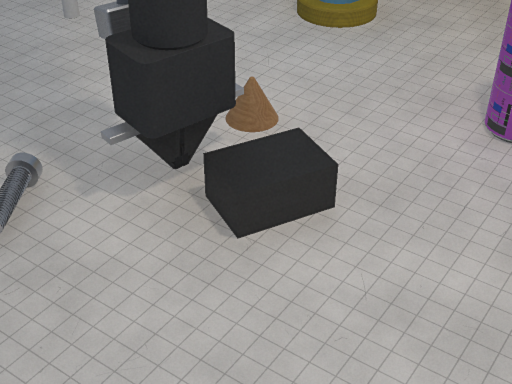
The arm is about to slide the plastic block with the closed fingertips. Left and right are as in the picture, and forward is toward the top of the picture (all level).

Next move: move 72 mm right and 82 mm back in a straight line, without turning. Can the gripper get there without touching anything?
No.
